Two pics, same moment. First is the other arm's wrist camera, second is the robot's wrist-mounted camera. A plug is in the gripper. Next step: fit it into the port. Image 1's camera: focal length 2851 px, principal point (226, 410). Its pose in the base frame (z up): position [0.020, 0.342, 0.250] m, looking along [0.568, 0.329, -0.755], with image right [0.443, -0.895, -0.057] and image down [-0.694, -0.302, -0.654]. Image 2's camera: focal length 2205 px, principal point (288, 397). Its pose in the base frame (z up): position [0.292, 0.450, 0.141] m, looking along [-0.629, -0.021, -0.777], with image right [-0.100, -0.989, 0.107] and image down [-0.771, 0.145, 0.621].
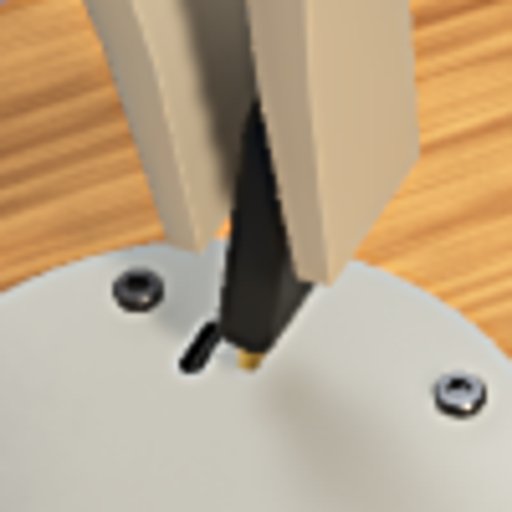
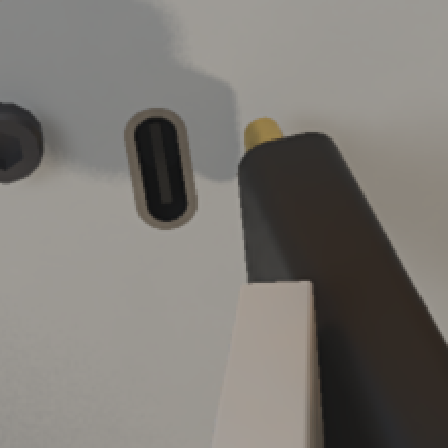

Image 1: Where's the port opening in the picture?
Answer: (202, 347)

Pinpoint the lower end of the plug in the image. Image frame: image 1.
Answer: (260, 346)

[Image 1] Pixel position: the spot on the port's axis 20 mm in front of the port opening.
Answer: (191, 223)

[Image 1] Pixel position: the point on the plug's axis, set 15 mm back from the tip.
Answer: (273, 261)

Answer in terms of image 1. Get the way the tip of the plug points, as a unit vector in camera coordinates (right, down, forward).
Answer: [-0.09, 0.59, 0.80]

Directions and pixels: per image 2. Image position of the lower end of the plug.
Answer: (263, 167)

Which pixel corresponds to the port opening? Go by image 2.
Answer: (161, 169)

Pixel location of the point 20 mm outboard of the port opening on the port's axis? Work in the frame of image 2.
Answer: (181, 341)

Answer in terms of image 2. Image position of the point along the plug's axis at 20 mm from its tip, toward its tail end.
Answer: (346, 333)

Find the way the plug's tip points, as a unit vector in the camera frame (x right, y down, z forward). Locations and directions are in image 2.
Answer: [-0.27, -0.59, 0.76]

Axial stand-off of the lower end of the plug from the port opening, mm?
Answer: 2.6 mm

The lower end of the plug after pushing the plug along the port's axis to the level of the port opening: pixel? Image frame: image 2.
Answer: (260, 147)

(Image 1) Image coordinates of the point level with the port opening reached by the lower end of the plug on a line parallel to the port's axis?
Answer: (261, 361)

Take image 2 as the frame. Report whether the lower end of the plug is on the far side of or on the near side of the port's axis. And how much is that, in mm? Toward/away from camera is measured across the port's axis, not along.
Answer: 0.6 mm to the near side

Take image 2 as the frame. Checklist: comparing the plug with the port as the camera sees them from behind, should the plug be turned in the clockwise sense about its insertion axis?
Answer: No

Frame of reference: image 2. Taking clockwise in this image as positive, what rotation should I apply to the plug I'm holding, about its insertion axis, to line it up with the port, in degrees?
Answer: -2°

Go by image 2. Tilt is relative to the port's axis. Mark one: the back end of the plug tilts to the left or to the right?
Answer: right

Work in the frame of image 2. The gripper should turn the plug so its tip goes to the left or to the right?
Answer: So the tip goes to the right.
